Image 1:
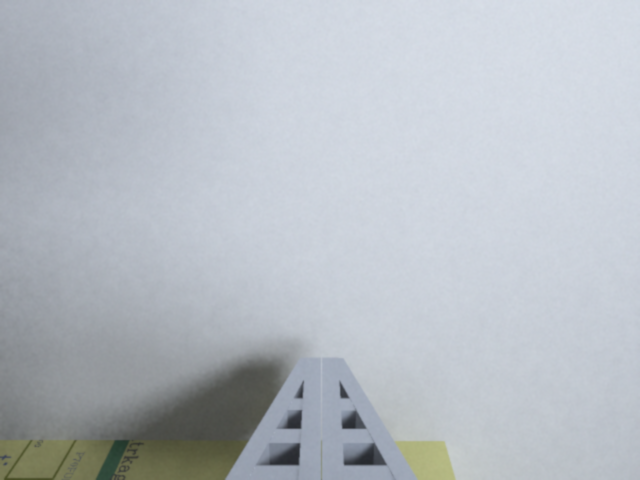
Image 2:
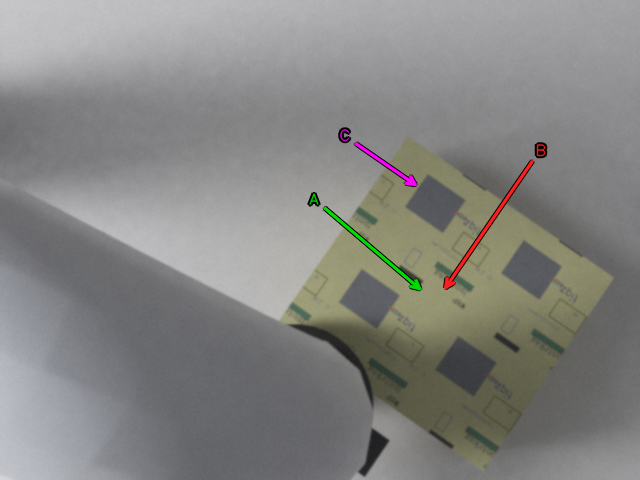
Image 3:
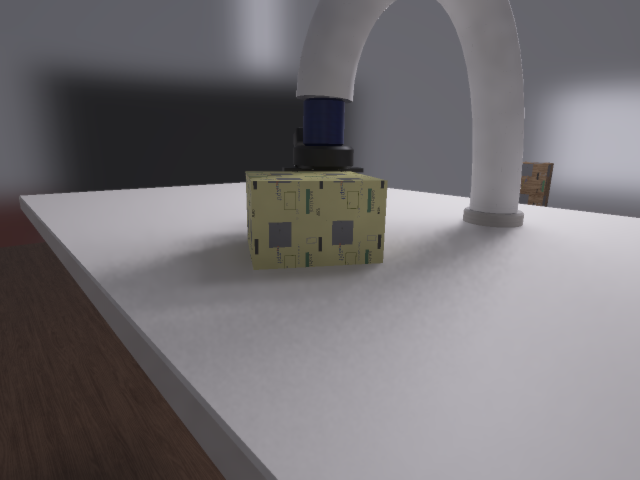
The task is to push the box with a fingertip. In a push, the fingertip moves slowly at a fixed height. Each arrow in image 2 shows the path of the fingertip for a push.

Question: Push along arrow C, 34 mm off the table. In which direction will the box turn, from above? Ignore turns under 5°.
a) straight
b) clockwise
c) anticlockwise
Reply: b
